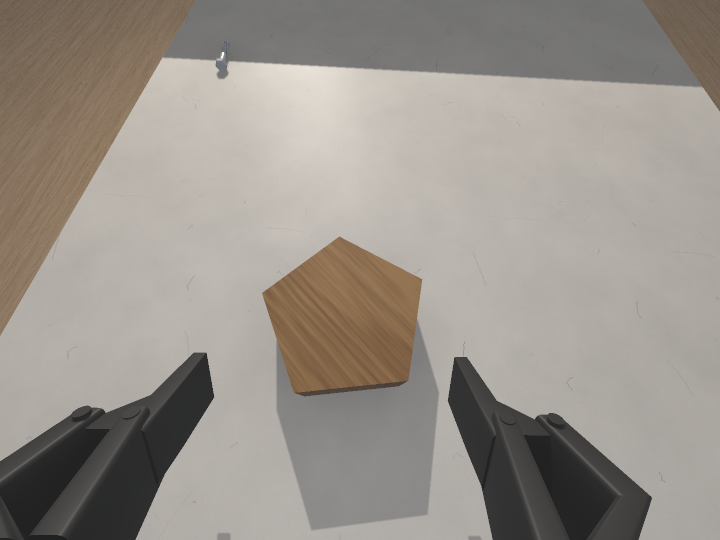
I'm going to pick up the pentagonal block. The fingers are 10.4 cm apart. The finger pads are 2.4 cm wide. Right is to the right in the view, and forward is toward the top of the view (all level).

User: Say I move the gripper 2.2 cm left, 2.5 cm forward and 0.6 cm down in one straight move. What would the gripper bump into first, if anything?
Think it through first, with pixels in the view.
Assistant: Path of the gripper's tip: (331, 377) to (289, 324)
Height above the table: 4.0 cm to 3.4 cm
After 2.4 cm, a finger hits the pentagonal block at (411, 350).
Answer: The pentagonal block
